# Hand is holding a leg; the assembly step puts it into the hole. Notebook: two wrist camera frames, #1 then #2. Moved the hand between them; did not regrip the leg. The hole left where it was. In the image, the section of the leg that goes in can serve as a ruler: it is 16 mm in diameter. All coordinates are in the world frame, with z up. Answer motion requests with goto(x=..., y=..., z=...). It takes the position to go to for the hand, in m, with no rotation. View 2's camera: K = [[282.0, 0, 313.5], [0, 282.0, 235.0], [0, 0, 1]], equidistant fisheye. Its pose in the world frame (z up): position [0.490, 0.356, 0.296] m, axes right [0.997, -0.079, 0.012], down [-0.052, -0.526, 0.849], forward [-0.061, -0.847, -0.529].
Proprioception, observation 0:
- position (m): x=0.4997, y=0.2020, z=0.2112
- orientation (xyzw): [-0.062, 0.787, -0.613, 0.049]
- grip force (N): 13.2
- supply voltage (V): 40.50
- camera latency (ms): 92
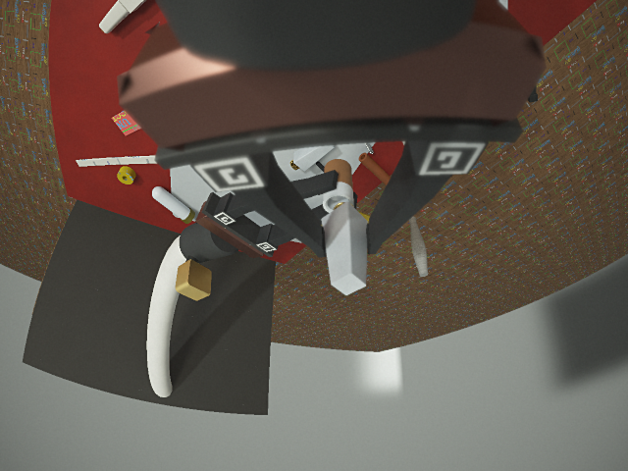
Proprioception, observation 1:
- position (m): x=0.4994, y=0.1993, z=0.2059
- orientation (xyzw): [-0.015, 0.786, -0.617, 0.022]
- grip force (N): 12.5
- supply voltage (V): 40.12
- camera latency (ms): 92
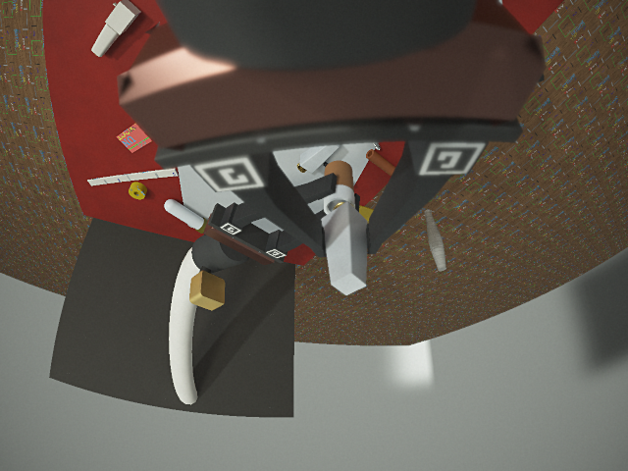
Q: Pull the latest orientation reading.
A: [-0.015, 0.786, -0.617, 0.022]
